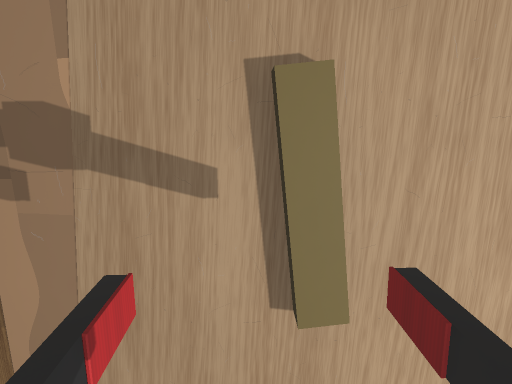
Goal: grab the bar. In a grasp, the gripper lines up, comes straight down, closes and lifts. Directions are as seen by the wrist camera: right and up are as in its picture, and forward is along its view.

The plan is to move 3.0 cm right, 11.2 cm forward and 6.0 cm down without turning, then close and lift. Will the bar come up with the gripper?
No
